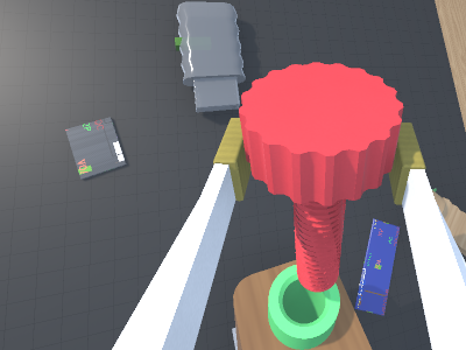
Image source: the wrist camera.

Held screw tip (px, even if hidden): (317,271)
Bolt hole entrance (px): (304,297)
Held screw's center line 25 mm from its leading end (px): (318,239)
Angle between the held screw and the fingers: 90.0°
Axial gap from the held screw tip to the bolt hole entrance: 14 mm
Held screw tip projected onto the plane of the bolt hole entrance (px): (314,286)
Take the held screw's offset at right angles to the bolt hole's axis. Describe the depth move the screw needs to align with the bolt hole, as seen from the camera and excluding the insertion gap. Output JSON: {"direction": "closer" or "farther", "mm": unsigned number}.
{"direction": "closer", "mm": 6}
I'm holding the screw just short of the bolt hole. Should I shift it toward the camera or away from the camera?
I should shift it toward the camera.
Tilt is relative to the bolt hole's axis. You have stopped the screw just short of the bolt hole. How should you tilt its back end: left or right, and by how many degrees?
Right, 5.2°
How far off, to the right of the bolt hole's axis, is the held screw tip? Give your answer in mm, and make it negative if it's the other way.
4
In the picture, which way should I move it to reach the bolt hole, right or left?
left
